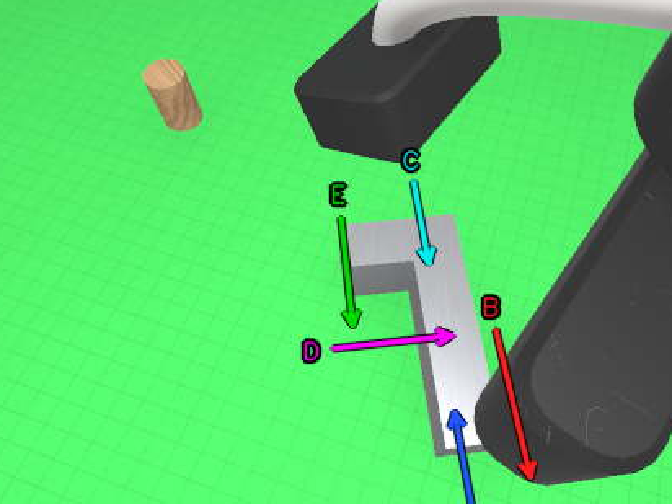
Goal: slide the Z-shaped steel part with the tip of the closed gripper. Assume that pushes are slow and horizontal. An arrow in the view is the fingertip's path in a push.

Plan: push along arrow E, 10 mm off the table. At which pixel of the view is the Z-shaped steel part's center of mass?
(444, 332)

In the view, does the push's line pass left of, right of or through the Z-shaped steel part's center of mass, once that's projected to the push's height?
Left of it

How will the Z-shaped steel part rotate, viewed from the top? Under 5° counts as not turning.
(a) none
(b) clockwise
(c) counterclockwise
c
